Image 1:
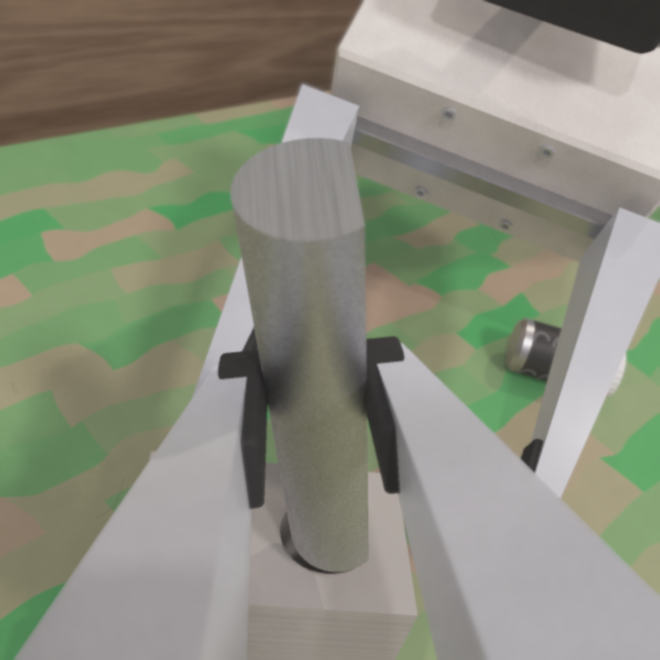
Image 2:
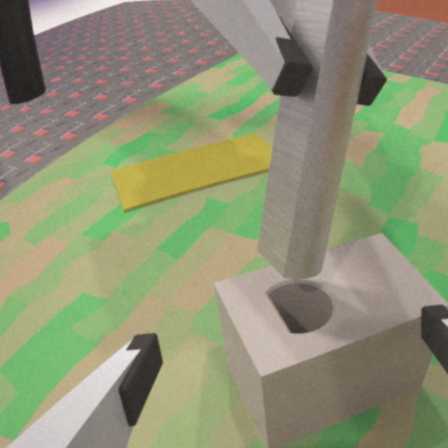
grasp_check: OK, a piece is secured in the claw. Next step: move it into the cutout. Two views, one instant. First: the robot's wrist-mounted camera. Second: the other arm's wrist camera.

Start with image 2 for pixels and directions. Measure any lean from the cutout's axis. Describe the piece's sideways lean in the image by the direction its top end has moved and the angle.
Right, 9.3°

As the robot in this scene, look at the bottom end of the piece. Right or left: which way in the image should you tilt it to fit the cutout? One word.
right

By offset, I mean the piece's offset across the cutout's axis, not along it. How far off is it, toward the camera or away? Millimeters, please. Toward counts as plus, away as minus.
-7.1 mm

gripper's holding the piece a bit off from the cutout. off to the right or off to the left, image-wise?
to the left

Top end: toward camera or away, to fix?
toward

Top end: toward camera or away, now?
away

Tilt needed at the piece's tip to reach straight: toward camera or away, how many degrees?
Away, 14.8°

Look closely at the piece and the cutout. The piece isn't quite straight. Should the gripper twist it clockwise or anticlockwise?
clockwise

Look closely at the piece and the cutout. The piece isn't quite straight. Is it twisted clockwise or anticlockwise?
anticlockwise

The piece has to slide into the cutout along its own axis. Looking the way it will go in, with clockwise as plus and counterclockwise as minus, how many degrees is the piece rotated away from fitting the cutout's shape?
-3.1°
